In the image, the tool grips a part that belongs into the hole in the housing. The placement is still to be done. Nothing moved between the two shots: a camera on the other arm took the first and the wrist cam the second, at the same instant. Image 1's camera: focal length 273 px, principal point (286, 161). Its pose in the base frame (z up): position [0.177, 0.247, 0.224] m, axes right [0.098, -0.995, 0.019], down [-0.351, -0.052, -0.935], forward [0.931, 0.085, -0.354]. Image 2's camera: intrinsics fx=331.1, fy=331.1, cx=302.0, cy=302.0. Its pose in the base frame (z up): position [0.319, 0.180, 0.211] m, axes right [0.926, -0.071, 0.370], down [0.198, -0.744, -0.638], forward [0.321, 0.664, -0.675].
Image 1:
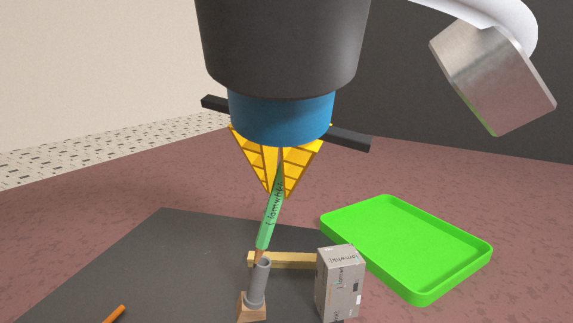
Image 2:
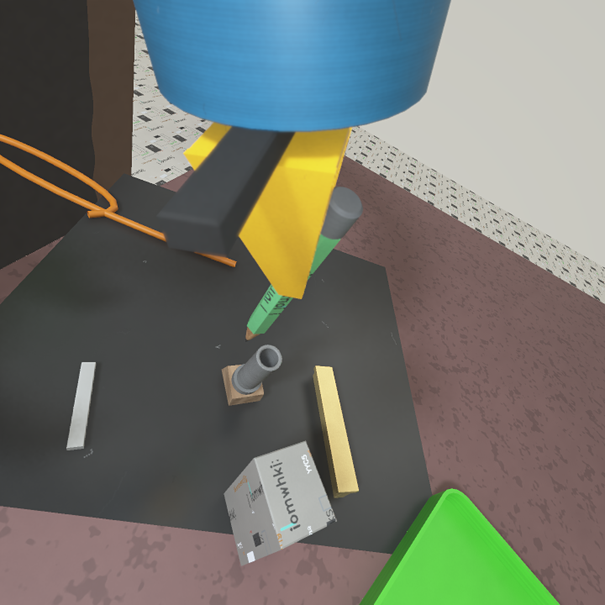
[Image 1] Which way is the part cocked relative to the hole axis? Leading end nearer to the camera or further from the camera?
Further
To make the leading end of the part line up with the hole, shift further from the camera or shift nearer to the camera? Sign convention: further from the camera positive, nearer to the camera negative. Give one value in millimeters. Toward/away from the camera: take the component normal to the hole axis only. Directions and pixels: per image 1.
15
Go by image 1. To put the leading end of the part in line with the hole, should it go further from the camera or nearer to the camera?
Further
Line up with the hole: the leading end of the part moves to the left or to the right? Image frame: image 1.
Right
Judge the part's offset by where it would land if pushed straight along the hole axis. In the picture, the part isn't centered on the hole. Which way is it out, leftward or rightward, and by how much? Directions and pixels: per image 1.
Leftward, 6 mm
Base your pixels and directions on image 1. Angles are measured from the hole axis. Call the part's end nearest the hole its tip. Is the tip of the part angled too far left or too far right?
Too far left
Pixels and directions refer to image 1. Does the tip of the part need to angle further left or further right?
Further right
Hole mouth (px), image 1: (263, 261)
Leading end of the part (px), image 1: (254, 268)
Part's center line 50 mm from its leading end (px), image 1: (269, 218)
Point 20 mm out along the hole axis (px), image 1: (267, 242)
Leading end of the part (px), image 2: (245, 340)
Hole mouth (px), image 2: (269, 357)
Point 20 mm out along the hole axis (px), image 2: (283, 344)
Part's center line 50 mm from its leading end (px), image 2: (273, 302)
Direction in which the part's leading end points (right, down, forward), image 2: [-0.38, 0.42, 0.82]
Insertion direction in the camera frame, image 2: [-0.43, 0.46, 0.78]
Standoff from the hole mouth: 4 mm
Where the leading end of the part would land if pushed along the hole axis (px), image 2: (244, 343)
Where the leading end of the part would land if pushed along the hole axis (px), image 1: (253, 271)
